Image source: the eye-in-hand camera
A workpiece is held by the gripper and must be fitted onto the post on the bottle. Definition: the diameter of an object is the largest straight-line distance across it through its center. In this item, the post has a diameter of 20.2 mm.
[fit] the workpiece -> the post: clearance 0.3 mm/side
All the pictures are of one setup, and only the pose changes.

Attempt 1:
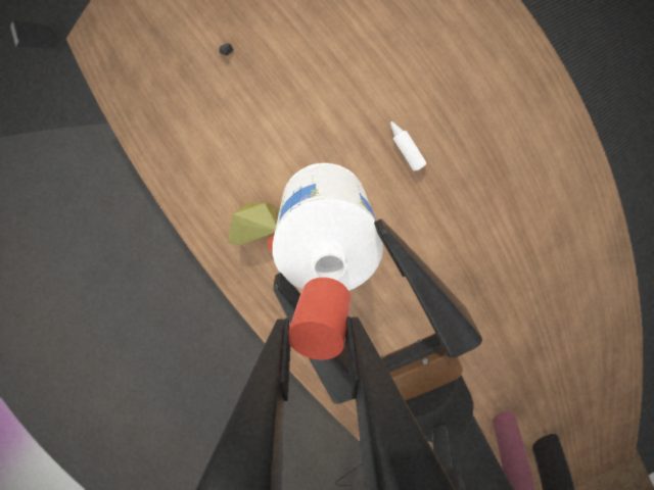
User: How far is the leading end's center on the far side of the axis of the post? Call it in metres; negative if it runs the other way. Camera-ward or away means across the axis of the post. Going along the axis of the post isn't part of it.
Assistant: 0.0049
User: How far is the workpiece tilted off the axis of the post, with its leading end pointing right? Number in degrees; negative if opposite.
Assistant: 11
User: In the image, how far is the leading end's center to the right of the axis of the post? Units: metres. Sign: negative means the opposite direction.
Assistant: -0.0028
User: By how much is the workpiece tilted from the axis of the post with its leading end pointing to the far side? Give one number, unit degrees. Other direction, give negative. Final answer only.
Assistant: 1
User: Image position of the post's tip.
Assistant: x=329, y=267
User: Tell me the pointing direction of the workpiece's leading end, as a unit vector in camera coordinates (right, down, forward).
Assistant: [0.15, -0.51, 0.85]

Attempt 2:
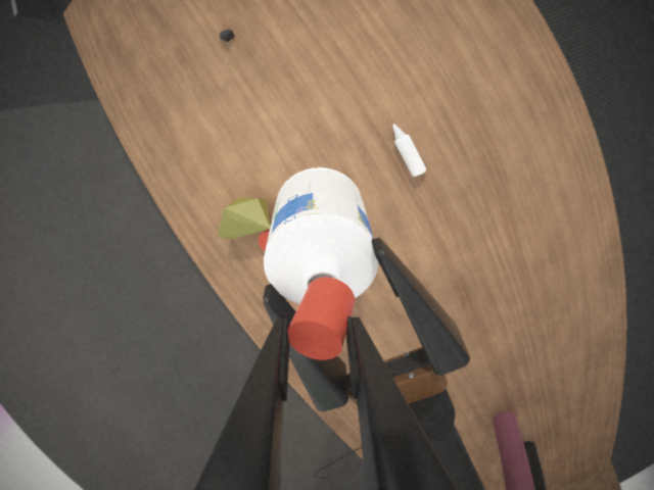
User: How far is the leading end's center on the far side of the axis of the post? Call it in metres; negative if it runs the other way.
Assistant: 0.0003
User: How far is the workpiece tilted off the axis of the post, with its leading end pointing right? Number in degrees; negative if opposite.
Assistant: 16
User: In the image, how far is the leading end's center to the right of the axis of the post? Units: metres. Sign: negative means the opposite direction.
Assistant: 0.0042
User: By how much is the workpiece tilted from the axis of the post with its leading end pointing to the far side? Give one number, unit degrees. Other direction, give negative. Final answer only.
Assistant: 4
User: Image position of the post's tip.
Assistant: x=322, y=285
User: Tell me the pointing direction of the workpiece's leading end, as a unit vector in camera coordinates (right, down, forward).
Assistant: [0.24, -0.51, 0.83]

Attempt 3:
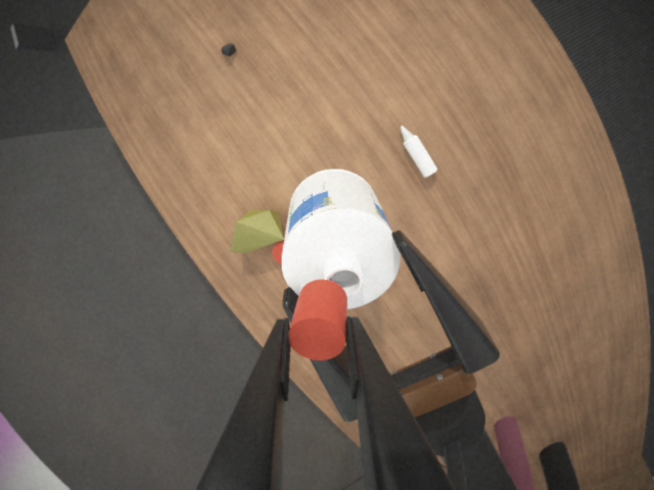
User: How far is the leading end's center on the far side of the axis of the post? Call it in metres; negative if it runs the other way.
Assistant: 0.0080
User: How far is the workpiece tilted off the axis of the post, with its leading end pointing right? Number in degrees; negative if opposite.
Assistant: 7
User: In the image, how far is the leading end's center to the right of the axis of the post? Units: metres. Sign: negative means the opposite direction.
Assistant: -0.0117
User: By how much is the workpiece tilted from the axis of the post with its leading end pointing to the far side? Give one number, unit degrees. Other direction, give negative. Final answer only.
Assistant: 6
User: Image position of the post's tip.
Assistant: x=344, y=283
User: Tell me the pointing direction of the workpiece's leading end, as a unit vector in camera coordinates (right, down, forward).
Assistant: [0.08, -0.42, 0.90]

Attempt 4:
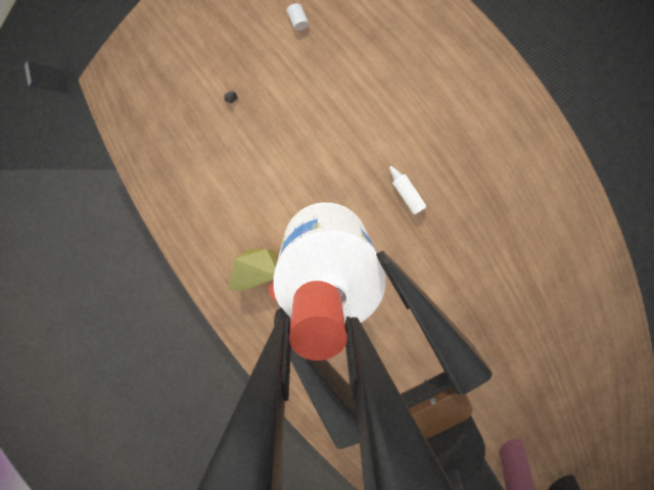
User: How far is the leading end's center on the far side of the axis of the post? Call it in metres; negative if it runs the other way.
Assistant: -0.0025
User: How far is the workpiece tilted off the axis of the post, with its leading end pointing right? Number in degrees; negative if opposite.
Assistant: 0
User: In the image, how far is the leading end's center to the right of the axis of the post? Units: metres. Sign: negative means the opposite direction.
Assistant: -0.0077
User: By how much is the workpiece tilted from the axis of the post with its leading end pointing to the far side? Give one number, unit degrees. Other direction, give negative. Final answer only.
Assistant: -2
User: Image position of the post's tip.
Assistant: x=331, y=299
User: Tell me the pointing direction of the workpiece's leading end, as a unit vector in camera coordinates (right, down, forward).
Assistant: [-0.04, -0.38, 0.92]
